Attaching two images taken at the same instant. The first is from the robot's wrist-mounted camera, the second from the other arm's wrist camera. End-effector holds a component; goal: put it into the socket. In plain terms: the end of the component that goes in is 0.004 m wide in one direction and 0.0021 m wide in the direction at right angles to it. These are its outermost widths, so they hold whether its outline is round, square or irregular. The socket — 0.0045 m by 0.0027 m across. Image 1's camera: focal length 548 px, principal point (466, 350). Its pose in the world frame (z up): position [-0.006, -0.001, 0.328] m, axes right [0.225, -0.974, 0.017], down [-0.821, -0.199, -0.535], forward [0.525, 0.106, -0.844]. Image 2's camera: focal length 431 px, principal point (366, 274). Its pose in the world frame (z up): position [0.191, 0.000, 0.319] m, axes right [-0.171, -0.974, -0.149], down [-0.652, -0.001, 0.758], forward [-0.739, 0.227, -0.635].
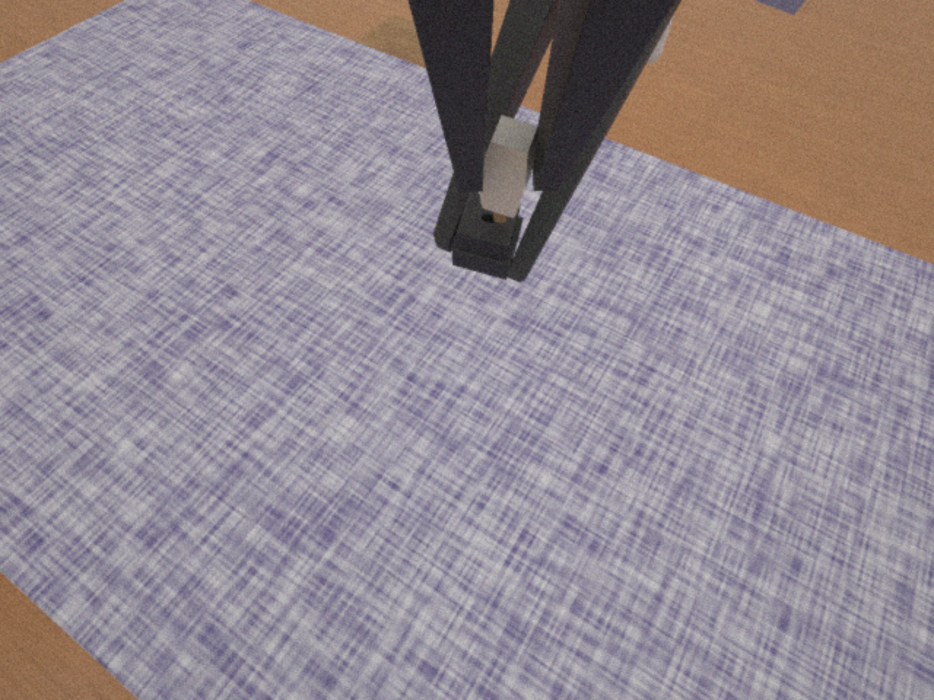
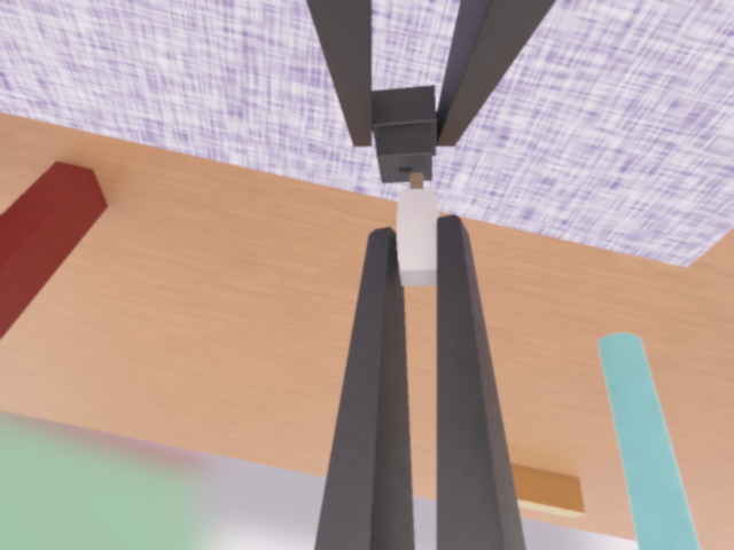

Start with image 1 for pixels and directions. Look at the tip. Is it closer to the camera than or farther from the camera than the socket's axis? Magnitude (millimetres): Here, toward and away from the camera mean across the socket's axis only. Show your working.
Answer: Image 1: tip at (499, 219), socket at (488, 218)
Image 2: tip at (416, 174), socket at (405, 169)
Let g be the gap along the axis, d the offset away from image 1's camera, and s the offset to the right in image 1
s ≈ 3.2 mm
In image 1 it looks -0.2 mm out along the axis: 0.45 g + 0.89 d - 0.02 s = -0.2
In image 2 it looks 1.6 mm out along the axis: 0.82 g - 0.56 d - 0.14 s = 1.6
Solving: g = 1.8 mm, d = -1.1 mm
=> 1.1 mm closer

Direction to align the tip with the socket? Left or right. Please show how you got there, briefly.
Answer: Tip at (499, 219), socket at (488, 218)
Gap along the axis ≈ 1.8 mm
Pushed straight in, it lands at (499, 222)
Its miss has a component of 10.7 px right
Scale that way ≈ 3.35 px/mm
Offset = 10.7 / 3.35 = 3.2 mm
=> left

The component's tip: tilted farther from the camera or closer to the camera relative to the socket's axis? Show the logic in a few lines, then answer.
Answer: If it were straight, the component would be seen about 26° from end-on
It's seen about 34° from end-on
Its rear end leans 34 - 26 = 8° farther from the camera, so its tip points closer to the camera
=> closer

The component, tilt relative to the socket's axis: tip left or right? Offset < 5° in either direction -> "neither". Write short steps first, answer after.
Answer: Tip at (499, 219)
30 mm back along its center line: (511, 149)
If it were straight, that would be at (506, 163)
The difference has a component of 3.9 px right
At about 4.11 px/mm, that's 3.9 / 4.11 = 0.9 mm
Its rear end leans asin(0.9 / 30) = 2° that way, so its tip points left
=> neither

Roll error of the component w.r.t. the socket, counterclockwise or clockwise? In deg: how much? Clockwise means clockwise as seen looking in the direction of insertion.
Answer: Hard to tell from this view: probably between 9° clockwise and 19° counterclockwise. A closer look or another angle would help.

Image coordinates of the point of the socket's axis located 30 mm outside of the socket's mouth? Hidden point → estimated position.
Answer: (493, 162)

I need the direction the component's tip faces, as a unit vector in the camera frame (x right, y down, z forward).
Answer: [-0.04, 0.35, 0.94]

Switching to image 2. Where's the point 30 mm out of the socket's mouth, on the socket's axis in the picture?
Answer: (405, 261)

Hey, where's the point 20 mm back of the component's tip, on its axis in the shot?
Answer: (417, 229)

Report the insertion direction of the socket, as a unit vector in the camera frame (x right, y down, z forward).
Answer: [0.03, -0.93, 0.37]

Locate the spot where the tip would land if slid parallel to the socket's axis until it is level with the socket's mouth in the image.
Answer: (416, 169)
